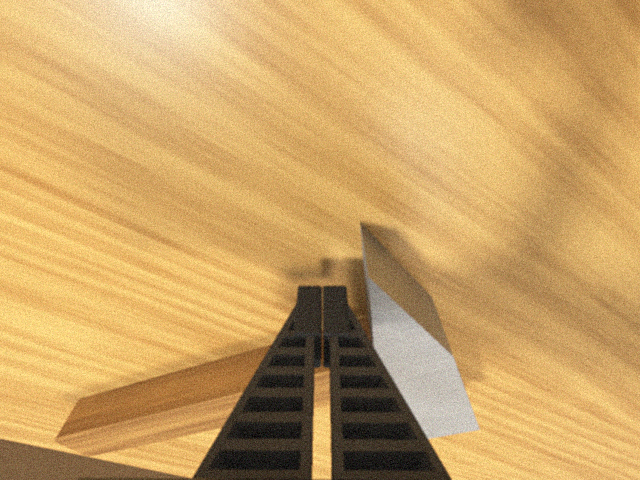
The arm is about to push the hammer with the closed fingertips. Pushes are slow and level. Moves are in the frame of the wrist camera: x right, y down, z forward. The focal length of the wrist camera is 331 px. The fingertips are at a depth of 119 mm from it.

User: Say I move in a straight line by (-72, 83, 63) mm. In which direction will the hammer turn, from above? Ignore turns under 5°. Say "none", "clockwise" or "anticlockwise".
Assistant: anticlockwise
